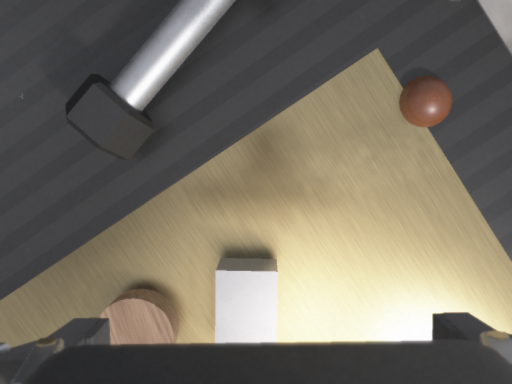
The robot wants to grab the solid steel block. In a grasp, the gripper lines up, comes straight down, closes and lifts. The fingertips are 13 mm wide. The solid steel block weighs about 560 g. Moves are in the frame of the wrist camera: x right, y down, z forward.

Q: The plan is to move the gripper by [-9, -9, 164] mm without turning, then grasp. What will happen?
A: The fingers miss it, and close on air.
